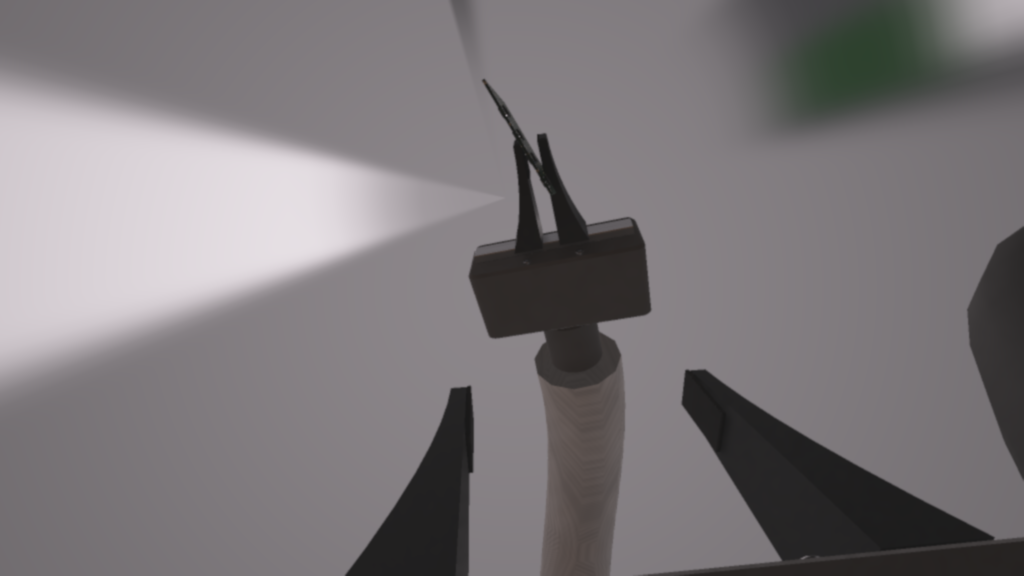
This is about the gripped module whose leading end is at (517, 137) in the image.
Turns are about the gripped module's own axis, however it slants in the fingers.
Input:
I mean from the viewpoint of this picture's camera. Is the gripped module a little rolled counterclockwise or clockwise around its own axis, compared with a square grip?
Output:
counterclockwise
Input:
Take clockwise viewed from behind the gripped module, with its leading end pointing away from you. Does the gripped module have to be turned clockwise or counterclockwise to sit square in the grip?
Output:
counterclockwise
